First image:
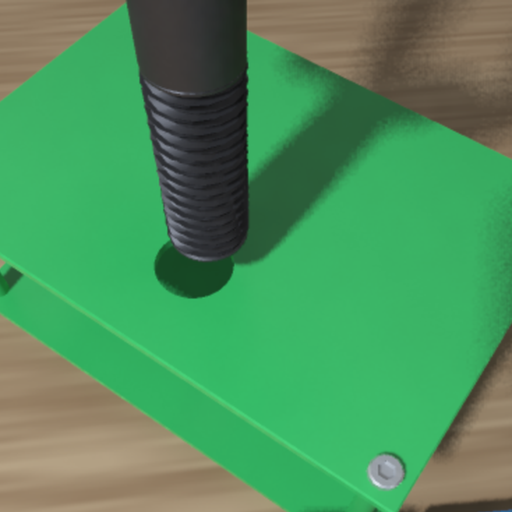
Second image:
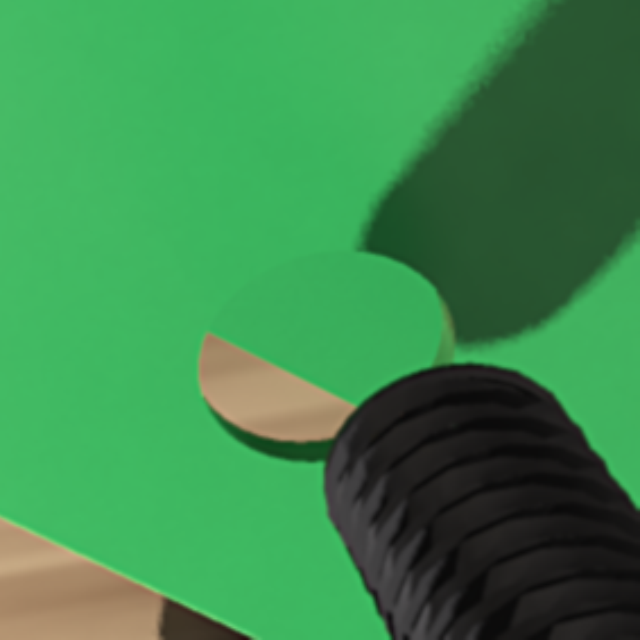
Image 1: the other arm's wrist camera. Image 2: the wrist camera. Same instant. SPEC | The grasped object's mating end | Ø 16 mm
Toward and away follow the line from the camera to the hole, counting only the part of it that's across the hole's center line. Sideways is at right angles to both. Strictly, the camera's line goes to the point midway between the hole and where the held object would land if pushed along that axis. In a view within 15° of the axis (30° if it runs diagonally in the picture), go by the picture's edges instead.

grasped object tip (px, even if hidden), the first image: (208, 231)
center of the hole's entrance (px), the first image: (194, 264)
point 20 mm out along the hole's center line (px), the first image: (185, 199)
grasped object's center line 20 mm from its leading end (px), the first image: (201, 152)
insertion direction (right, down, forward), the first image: [-0.03, 0.43, 0.90]
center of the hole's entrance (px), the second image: (326, 359)
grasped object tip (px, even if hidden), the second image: (447, 464)
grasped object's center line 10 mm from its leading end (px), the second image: (515, 577)
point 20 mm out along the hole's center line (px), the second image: (442, 572)
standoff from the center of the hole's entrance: 11.0 mm
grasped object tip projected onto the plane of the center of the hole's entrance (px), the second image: (382, 355)
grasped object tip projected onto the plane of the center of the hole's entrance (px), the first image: (211, 265)
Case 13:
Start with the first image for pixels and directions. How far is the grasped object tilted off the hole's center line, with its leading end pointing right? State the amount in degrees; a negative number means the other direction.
0
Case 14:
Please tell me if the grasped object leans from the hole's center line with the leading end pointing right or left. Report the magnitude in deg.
0 degrees
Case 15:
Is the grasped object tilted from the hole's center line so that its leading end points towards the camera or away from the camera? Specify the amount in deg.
1 degree towards
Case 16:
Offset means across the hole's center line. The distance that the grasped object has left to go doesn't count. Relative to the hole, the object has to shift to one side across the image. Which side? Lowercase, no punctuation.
left
